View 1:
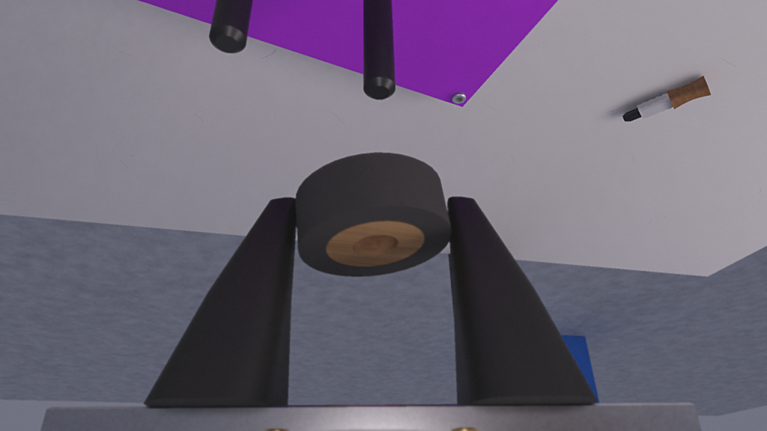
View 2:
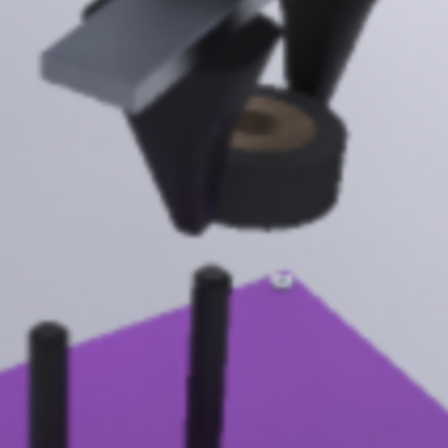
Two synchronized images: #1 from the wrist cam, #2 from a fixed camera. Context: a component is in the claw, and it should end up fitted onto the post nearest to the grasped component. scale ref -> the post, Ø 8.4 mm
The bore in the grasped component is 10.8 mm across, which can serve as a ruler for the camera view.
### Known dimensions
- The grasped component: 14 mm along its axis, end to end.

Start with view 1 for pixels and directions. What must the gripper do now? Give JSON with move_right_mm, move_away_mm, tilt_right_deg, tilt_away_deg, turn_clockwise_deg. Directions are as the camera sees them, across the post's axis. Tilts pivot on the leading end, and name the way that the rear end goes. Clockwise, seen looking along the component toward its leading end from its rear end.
{"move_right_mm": 3.2, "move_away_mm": -8.6, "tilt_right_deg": -6, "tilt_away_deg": 0, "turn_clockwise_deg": 0}

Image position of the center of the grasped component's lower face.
[368, 194]

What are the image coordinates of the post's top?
[379, 93]

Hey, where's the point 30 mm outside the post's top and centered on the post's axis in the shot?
[381, 190]

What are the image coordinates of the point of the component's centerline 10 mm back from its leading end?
[373, 229]

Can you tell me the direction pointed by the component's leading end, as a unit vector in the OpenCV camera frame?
[-0.13, -0.86, 0.49]

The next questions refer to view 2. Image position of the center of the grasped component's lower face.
[247, 187]

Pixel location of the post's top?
[212, 271]

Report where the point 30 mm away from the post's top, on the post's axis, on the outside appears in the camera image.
[219, 148]

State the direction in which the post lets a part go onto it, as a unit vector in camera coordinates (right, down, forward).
[-0.04, 0.81, 0.59]

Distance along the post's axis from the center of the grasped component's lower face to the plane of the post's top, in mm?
25.5 mm

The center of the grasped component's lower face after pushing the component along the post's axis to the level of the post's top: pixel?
[240, 292]

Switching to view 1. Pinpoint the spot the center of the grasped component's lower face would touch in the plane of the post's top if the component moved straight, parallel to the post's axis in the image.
[368, 115]
